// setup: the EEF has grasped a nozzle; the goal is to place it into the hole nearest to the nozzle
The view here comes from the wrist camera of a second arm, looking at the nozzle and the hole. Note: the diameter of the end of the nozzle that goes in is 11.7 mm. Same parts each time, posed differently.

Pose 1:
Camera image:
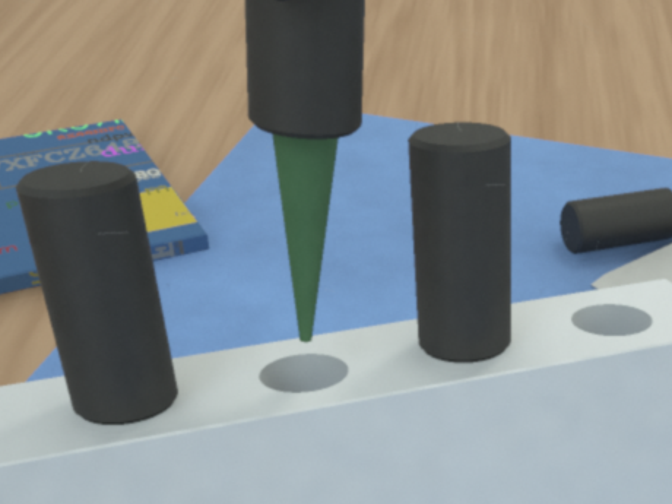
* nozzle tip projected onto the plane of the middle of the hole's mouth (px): (309, 376)

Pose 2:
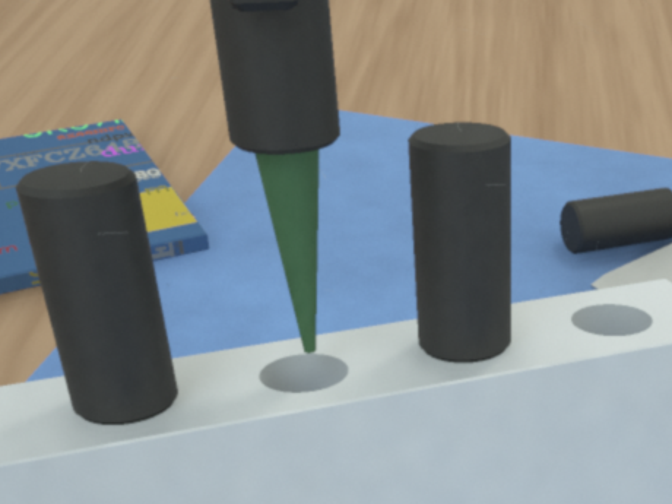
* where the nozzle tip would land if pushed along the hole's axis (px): (312, 370)

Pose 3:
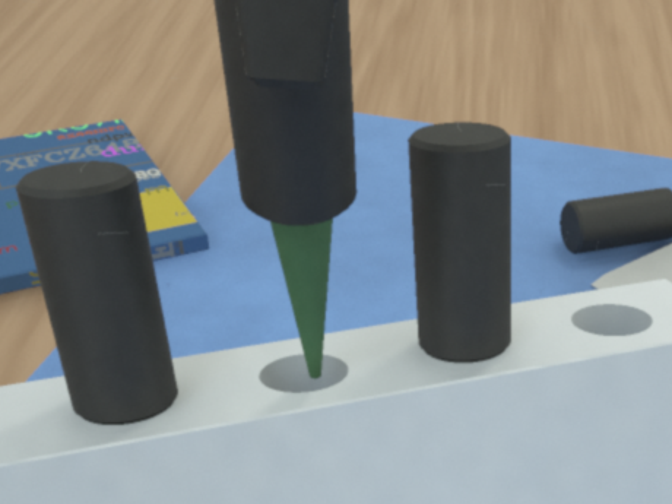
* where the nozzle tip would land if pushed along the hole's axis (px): (315, 377)

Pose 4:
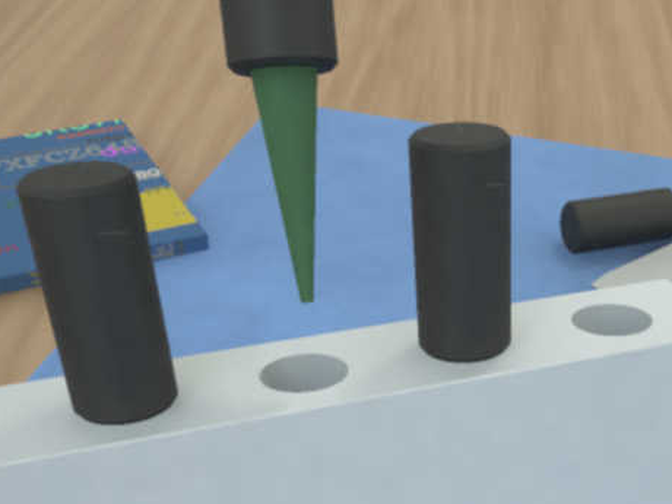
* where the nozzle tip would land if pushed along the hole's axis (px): (316, 384)

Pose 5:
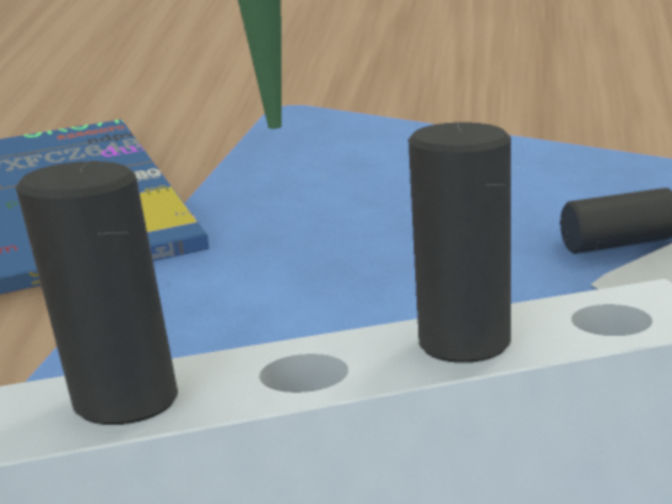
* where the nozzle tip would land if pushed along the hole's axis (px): (304, 372)

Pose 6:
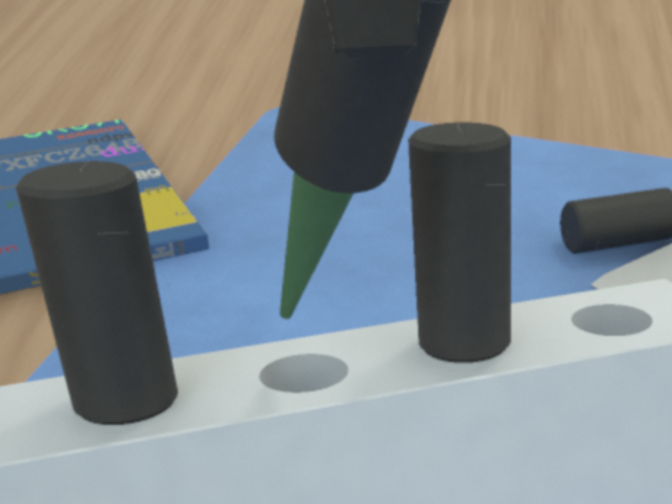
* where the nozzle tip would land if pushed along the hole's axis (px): (292, 373)

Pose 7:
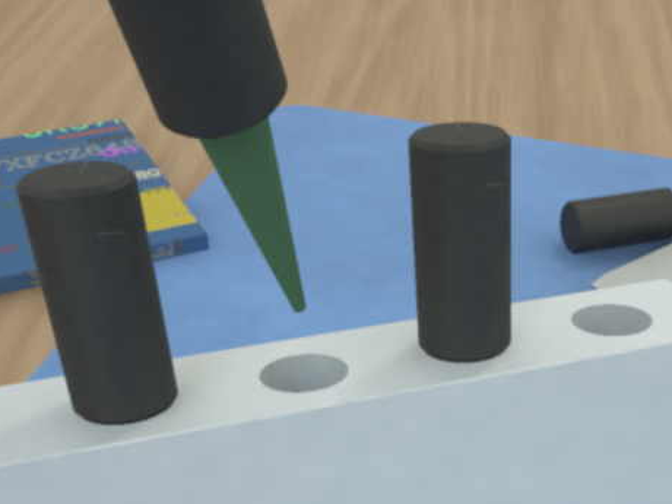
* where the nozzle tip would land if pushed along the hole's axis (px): (311, 410)

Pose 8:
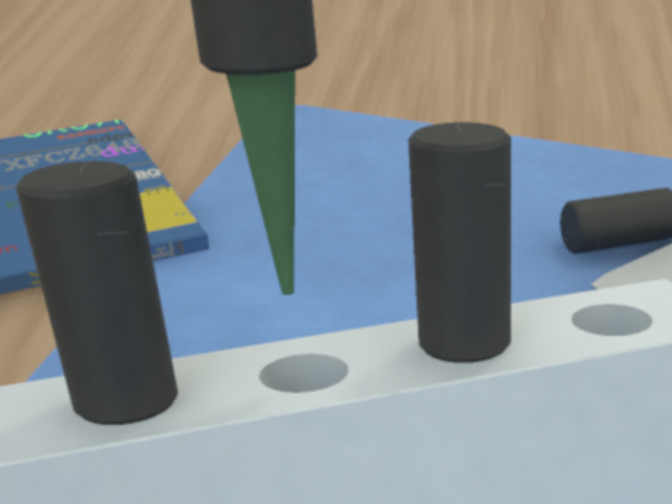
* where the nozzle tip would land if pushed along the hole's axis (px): (298, 378)
